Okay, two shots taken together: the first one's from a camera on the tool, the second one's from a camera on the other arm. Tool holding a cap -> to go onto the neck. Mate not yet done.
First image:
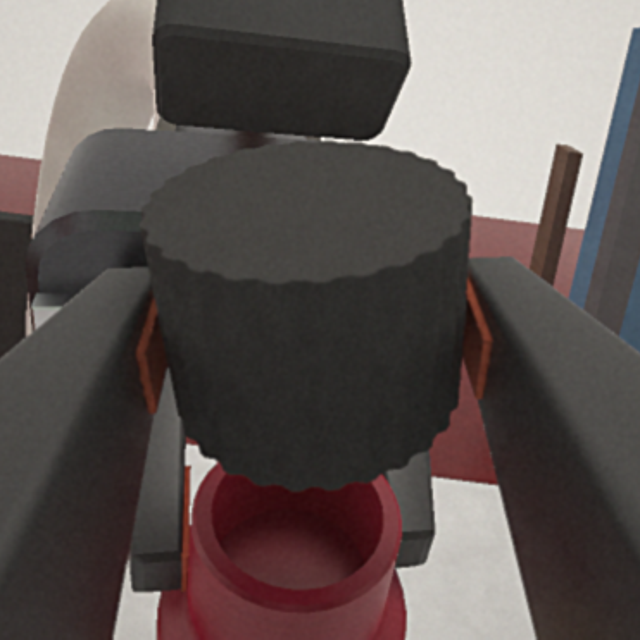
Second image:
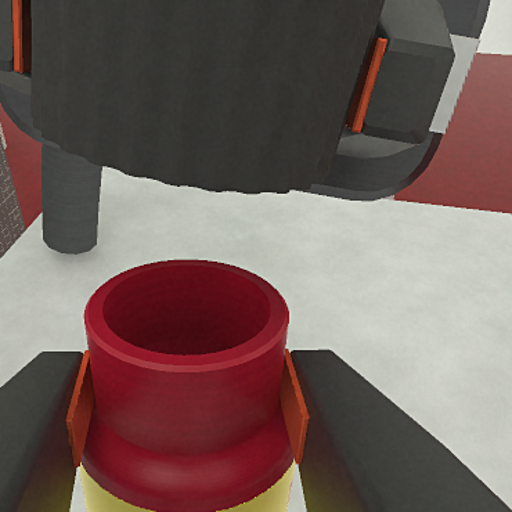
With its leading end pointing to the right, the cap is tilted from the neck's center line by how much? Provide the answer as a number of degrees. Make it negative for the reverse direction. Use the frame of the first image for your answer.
+9.3
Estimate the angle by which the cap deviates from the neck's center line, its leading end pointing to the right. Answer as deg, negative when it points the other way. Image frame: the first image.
+9.3
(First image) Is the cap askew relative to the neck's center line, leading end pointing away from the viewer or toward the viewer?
Away
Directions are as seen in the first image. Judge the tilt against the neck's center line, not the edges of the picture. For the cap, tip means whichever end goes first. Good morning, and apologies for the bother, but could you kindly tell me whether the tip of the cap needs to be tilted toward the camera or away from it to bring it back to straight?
Toward
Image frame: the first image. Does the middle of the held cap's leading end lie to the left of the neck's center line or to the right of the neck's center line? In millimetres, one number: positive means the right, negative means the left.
+0.2
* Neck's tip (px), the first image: (298, 508)
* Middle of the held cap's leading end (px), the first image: (319, 376)
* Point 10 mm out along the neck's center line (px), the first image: (306, 458)
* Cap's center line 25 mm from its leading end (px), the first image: (308, 206)
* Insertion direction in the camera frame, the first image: [-0.14, 0.89, 0.43]
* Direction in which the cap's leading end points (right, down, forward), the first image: [0.03, 0.89, 0.46]
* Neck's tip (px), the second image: (186, 304)
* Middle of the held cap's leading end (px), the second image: (185, 137)
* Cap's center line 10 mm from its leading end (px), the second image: (199, 48)
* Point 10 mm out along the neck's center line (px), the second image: (186, 244)
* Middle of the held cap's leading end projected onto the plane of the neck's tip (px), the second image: (185, 304)
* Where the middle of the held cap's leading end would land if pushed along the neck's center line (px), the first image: (299, 508)
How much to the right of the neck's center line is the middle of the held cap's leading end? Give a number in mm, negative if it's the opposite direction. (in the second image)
-0.2
